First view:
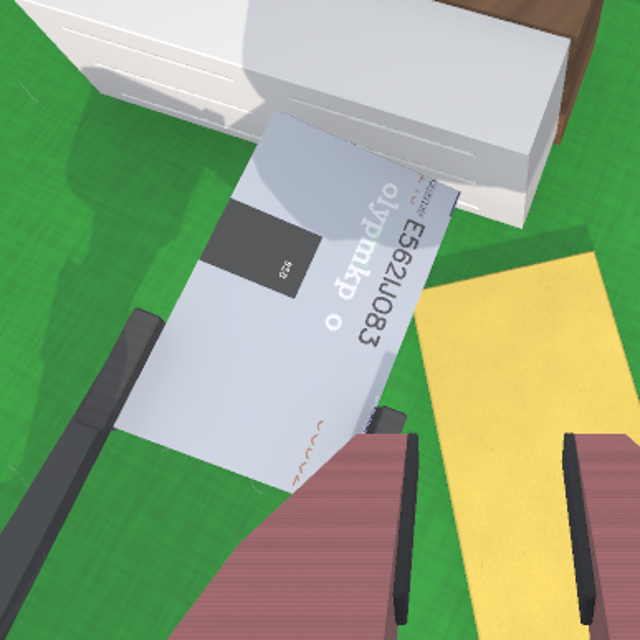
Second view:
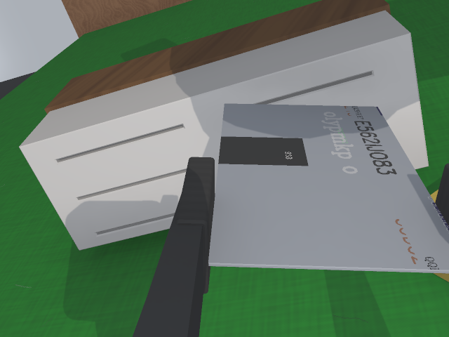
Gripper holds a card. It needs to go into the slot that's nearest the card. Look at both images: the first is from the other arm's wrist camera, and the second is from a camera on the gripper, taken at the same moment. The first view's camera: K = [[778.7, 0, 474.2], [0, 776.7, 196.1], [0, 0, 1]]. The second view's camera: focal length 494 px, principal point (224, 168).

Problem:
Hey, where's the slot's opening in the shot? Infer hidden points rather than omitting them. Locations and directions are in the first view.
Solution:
(379, 125)
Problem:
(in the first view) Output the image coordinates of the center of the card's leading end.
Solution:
(369, 151)
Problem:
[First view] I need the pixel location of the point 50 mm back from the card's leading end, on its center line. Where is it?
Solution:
(292, 324)
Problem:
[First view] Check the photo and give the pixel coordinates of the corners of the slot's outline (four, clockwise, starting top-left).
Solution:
(291, 97), (470, 152), (470, 155), (292, 99)
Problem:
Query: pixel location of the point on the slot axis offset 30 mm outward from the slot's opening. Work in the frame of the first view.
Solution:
(335, 223)
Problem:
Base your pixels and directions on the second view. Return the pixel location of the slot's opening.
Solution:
(297, 94)
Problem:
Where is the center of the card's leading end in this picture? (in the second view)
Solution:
(300, 106)
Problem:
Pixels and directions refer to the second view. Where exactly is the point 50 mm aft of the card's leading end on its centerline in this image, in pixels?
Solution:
(318, 178)
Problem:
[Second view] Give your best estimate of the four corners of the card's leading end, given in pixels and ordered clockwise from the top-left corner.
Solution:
(228, 103), (373, 106), (373, 108), (228, 105)
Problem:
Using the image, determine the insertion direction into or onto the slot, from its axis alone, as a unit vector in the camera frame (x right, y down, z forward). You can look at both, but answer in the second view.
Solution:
[0.04, -0.50, 0.87]
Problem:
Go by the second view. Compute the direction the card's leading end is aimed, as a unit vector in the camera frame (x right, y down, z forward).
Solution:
[0.04, -0.50, 0.87]
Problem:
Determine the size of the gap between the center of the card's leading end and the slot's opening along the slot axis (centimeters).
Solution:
0.74 cm
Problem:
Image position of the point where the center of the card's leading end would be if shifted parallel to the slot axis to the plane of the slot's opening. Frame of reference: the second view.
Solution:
(298, 98)
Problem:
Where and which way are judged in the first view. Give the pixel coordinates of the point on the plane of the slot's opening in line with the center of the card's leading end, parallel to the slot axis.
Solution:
(380, 128)
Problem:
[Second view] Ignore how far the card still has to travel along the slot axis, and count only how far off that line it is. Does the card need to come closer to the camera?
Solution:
Yes.
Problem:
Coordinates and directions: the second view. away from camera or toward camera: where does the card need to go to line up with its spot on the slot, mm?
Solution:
toward camera, 1.5 mm
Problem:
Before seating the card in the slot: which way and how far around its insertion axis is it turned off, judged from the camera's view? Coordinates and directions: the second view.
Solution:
clockwise 18°
